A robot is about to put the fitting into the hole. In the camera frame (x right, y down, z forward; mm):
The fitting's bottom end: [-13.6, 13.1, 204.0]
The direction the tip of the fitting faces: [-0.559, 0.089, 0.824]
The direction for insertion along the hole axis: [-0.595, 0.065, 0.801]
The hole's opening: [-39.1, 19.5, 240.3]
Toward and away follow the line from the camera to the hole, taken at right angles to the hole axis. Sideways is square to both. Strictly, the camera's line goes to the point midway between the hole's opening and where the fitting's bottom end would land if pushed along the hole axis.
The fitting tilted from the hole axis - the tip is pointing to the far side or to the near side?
Far side

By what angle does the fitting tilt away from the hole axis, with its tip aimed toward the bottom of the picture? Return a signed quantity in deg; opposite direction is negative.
1.3

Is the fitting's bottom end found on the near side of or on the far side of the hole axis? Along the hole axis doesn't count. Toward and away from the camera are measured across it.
Near side

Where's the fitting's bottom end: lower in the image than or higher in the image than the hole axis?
Higher
